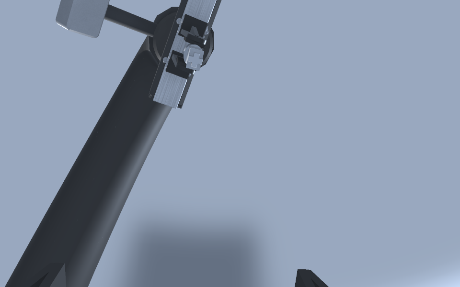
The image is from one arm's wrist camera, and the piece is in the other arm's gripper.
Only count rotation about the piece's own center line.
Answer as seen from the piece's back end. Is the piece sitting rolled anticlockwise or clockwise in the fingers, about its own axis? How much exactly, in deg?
clockwise, 6°
